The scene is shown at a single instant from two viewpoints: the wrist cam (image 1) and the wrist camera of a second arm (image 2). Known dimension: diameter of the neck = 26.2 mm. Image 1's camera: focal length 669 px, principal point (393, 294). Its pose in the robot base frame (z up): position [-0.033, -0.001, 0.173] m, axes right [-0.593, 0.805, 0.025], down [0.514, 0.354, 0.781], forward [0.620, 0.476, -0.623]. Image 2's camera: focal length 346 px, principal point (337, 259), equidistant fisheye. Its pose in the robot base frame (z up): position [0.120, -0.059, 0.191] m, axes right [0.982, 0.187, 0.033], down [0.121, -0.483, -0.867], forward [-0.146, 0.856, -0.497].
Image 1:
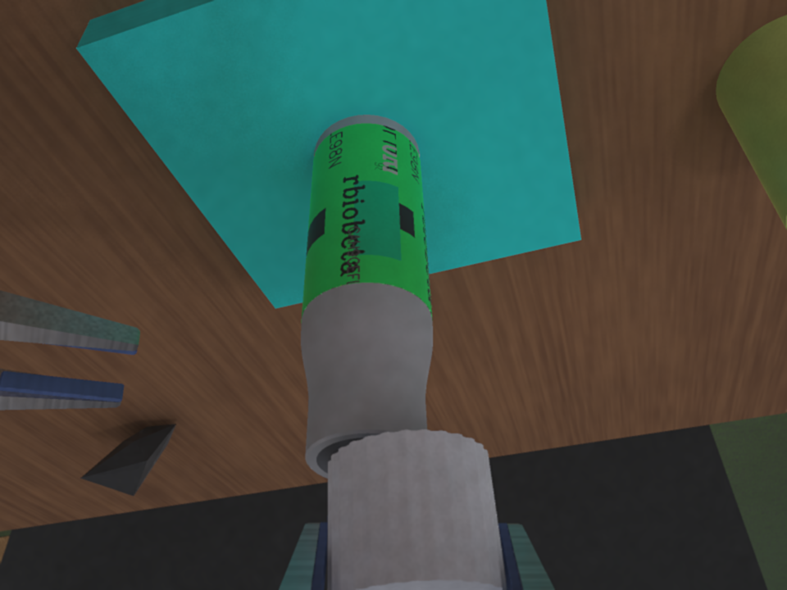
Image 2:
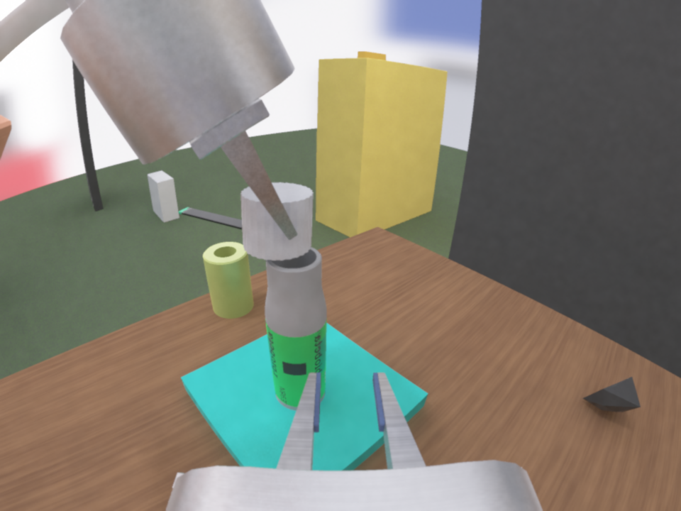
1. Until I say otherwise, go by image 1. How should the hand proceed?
Swing the held cap's tail end 2.6° toward the camera, pivoting on its leading end. Shift the held cap 8 mm left and 5 mm away from the camera. Then push it straight on.
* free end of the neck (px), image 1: (367, 460)
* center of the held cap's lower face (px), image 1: (408, 463)
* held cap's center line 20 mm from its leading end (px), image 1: (415, 566)
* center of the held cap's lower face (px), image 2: (277, 244)
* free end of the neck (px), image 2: (293, 256)
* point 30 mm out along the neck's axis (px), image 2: (292, 195)
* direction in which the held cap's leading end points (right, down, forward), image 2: [-0.06, 0.89, 0.46]
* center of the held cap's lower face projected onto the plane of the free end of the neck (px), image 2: (277, 250)
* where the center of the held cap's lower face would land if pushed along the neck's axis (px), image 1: (407, 448)

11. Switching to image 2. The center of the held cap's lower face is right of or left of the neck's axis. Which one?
left

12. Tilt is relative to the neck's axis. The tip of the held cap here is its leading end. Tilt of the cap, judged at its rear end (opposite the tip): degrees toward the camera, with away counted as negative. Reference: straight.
-2.2°
